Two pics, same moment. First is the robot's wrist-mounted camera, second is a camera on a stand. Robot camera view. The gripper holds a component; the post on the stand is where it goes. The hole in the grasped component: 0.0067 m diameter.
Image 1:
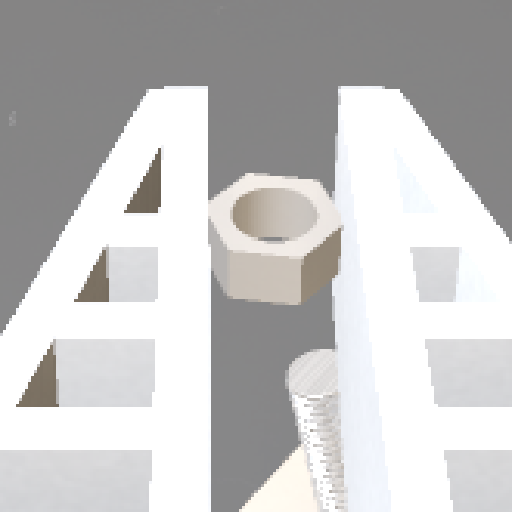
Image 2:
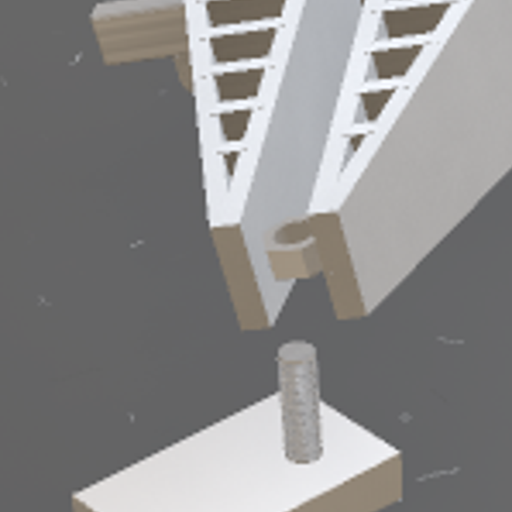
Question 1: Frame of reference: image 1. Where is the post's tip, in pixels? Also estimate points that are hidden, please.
[320, 371]

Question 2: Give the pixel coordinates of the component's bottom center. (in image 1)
[272, 264]

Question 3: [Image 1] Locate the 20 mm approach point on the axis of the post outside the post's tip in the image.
[277, 188]

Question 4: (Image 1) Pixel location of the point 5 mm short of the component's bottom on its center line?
[274, 215]

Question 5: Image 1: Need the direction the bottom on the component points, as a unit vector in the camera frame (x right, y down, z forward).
[0.00, 0.79, 0.61]

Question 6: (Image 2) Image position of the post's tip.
[296, 351]

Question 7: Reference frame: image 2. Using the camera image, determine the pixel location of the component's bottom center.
[303, 262]

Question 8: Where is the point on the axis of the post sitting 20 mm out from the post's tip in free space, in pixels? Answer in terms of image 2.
[288, 235]

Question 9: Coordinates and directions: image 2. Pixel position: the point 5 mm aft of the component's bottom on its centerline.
[295, 233]

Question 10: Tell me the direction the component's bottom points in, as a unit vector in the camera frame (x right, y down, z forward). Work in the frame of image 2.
[0.25, 0.78, 0.58]

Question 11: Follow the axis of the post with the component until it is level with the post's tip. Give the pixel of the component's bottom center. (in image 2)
[309, 344]

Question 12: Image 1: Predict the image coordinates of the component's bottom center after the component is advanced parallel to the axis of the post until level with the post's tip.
[303, 391]

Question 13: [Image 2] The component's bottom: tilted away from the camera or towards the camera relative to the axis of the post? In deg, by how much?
Towards, 3°

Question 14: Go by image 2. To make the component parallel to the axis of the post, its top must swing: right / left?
Right

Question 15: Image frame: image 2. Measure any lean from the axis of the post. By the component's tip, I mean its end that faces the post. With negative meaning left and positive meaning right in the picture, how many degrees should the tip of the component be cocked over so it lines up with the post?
-11°

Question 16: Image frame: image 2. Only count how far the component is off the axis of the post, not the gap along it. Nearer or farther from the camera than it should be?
farther

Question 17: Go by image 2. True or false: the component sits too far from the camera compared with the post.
True

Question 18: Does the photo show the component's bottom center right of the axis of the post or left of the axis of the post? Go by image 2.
Right

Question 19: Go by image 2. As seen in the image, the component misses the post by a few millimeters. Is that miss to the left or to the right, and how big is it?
To the right, 2.0 mm
